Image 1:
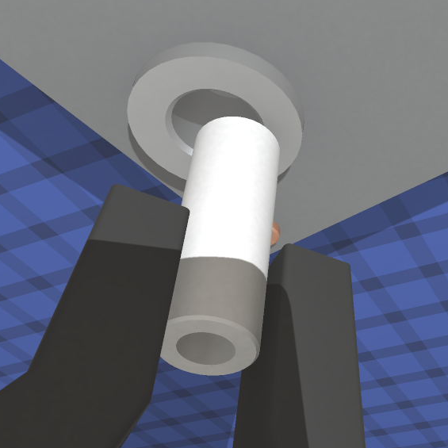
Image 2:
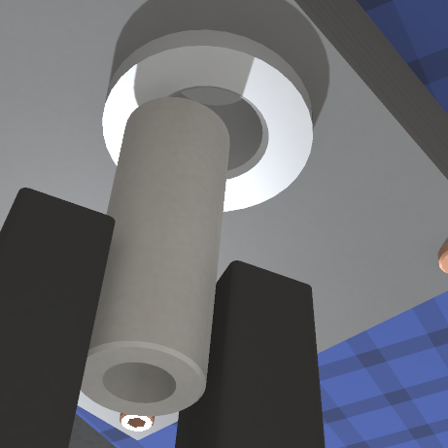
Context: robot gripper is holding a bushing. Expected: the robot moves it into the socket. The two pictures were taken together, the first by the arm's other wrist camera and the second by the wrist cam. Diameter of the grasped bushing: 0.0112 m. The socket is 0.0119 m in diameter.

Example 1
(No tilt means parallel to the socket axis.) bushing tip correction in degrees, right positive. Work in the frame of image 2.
-2

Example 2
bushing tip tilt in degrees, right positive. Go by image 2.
2

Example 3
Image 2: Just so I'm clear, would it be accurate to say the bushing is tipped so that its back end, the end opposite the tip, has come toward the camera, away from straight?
No

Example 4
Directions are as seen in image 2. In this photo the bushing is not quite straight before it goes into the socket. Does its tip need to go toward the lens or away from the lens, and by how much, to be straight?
Away from the lens, 2°

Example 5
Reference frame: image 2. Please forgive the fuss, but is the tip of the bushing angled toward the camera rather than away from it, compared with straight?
Yes

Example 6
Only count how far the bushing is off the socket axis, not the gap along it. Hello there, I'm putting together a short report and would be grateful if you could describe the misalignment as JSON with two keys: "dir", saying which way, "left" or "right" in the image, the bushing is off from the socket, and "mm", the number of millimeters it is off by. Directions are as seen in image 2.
{"dir": "left", "mm": 3.3}

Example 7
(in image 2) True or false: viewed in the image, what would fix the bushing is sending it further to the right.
True

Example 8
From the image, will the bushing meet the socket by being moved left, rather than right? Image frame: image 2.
No

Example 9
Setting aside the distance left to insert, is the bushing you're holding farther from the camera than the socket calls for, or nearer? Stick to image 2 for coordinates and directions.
Nearer

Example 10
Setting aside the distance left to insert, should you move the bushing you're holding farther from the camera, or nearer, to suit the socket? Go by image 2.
Farther

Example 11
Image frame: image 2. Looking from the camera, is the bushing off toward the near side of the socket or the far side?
Near side
